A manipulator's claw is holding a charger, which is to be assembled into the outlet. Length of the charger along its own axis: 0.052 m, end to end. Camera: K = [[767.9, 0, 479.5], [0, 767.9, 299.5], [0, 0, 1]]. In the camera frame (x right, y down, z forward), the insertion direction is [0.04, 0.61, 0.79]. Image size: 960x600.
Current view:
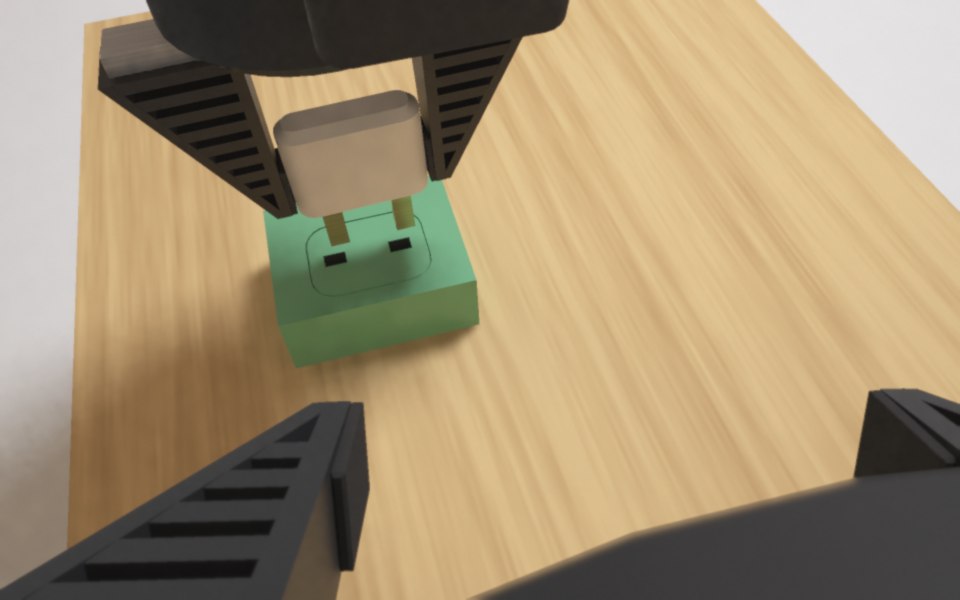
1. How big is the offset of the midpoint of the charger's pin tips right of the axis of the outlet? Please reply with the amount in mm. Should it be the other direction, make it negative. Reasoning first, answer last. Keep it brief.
Tip at (372, 232), outlet at (367, 251)
Gap along the axis ≈ 5.9 mm
Pushed straight in, it lands at (375, 244)
Its miss has a component of 9.0 px right
Scale that way ≈ 3.0 px/mm
Offset = 9.0 / 3.0 = 3.0 mm
Final answer: +3.0
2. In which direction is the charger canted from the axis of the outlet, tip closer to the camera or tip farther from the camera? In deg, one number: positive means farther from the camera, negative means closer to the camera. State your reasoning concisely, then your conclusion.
Tip at (372, 232)
50 mm back along its center line: (346, 116)
If it were straight, that would be at (345, 111)
The difference has a component of 4.7 px closer to the camera
At about 2.28 px/mm, that's 4.7 / 2.28 = 2.1 mm
Its top leans asin(2.1 / 50) = 2° that way, so its tip points farther from the camera
Final answer: +2
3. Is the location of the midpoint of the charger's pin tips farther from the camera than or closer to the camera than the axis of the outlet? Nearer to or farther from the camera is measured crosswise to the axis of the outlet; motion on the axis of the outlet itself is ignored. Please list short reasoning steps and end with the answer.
Tip at (372, 232), outlet at (367, 251)
Gap along the axis ≈ 5.9 mm
Pushed straight in, it lands at (375, 244)
Its miss has a component of 5.4 px farther from the camera
Scale that way ≈ 2.21 px/mm
Offset = 5.4 / 2.21 = 2.4 mm
Final answer: farther
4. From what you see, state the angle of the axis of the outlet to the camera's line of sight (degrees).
42°
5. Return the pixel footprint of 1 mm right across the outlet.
3.0
